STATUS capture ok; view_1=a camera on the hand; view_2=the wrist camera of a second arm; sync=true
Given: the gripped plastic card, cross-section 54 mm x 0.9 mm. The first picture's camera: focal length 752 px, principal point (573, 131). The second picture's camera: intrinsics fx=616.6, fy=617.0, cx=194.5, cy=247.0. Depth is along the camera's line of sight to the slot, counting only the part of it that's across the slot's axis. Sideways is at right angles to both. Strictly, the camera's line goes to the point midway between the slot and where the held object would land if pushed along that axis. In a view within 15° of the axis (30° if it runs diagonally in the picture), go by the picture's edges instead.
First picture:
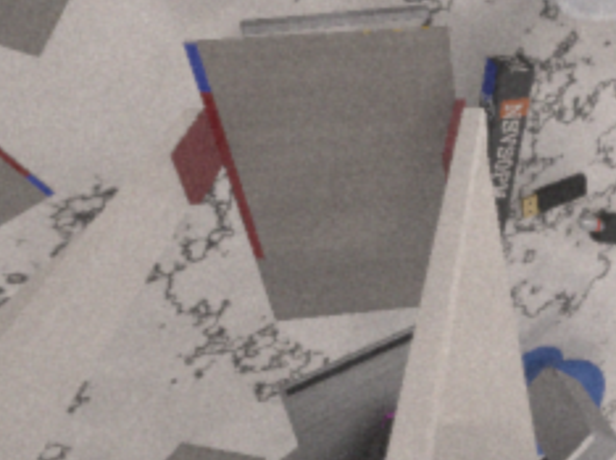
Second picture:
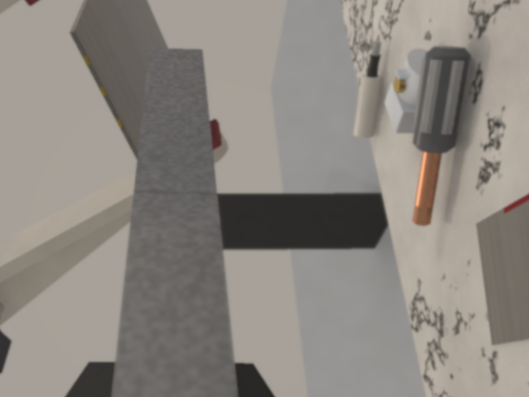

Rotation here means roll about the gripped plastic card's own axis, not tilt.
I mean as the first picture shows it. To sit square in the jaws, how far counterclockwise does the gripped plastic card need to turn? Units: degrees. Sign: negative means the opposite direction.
-8

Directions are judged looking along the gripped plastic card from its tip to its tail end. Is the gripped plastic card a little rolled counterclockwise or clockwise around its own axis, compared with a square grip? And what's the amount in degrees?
clockwise, 8°

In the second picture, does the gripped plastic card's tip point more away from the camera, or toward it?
toward

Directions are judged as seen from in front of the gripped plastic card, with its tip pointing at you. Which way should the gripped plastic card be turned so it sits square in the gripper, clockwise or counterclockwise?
counterclockwise

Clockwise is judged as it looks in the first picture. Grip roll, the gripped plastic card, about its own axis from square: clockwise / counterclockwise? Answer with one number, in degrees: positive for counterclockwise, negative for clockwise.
8
